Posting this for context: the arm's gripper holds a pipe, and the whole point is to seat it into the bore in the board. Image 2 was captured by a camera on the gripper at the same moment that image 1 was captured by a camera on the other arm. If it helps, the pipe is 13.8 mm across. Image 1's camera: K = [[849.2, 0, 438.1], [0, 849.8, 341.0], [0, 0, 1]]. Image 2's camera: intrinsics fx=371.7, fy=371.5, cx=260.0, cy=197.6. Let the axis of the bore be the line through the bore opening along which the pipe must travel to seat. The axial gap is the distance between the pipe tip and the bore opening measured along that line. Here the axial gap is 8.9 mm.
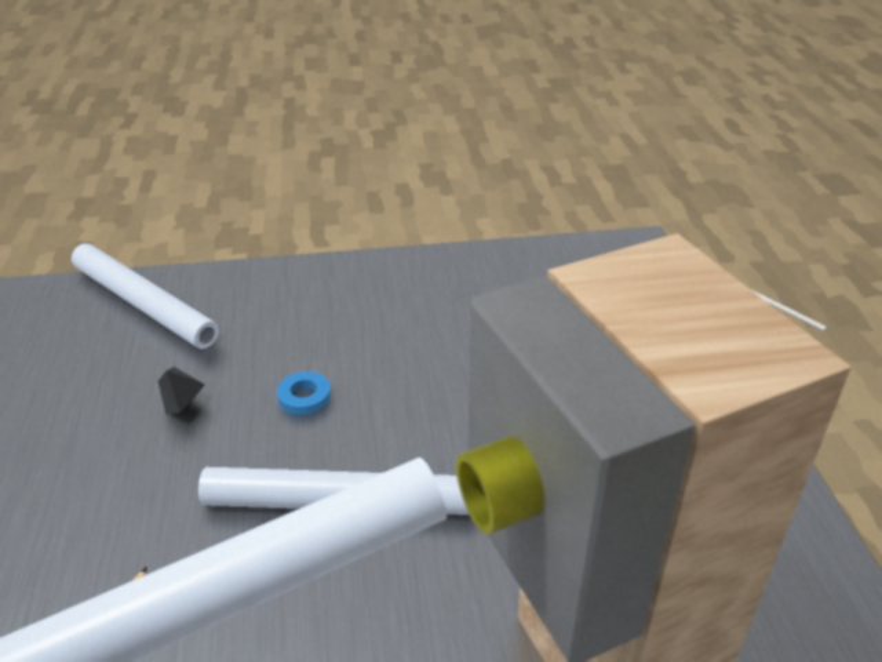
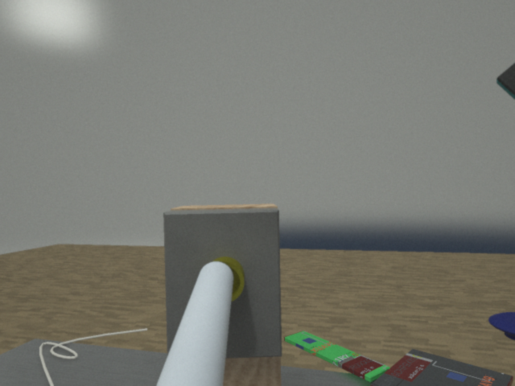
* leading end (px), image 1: (431,488)
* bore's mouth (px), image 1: (473,494)
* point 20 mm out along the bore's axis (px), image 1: (387,526)
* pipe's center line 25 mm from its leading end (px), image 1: (320,537)
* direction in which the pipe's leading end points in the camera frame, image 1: [0.90, -0.35, 0.27]
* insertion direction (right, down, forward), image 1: [0.91, -0.27, 0.33]
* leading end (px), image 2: (216,278)
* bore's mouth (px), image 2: (223,282)
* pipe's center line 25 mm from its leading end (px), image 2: (210,303)
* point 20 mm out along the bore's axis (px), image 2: (219,295)
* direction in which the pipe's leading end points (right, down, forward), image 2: [-0.04, -0.12, 0.99]
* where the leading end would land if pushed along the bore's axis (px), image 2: (217,273)
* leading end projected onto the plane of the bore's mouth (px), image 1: (469,474)
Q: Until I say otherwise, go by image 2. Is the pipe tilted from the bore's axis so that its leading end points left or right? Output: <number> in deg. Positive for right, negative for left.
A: -1
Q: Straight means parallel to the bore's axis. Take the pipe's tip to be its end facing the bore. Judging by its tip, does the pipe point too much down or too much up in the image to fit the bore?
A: up
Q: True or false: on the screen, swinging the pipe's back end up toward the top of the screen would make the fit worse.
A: False
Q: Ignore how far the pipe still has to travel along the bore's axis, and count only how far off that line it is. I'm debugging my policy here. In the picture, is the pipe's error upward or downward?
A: Upward
